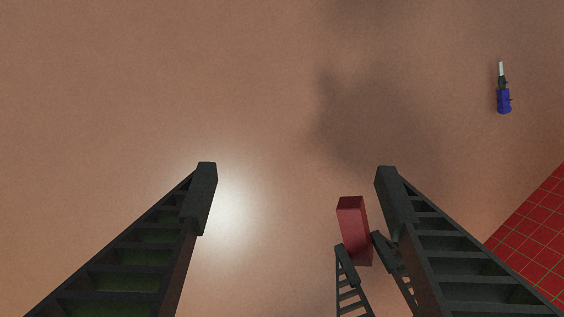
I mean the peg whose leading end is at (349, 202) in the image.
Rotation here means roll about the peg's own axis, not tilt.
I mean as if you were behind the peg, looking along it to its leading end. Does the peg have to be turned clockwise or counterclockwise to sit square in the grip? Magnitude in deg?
clockwise, 32°
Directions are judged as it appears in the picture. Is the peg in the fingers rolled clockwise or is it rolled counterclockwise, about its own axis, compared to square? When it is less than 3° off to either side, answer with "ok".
clockwise
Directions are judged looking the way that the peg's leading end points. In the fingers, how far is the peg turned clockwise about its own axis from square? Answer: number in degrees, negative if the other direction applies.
-32
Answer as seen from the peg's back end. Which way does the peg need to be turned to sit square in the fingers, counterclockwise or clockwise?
clockwise
